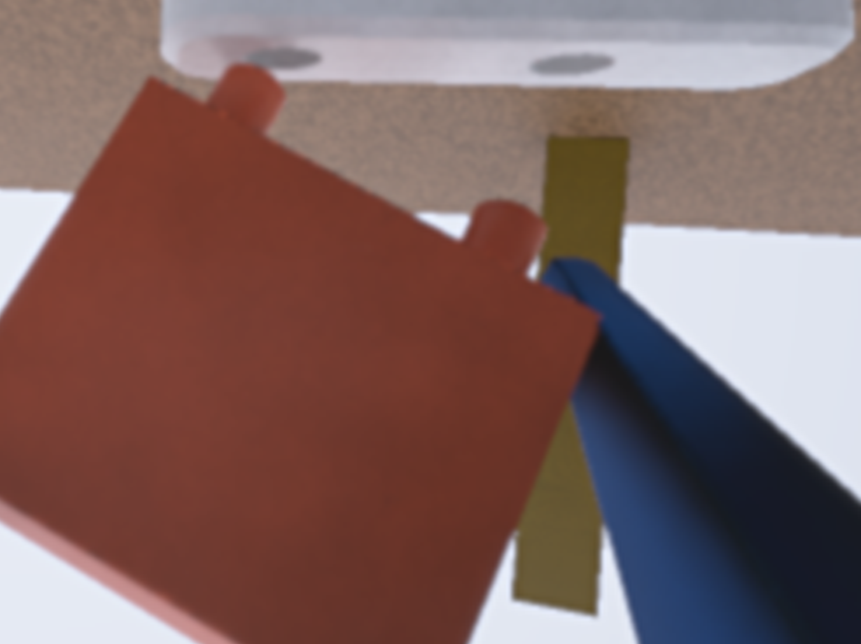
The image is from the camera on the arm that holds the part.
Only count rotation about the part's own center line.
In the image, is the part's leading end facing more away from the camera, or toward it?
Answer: away
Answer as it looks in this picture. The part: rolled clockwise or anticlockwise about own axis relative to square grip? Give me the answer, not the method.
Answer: clockwise
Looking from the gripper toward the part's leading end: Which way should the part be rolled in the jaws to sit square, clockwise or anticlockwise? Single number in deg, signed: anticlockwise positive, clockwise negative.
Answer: 4
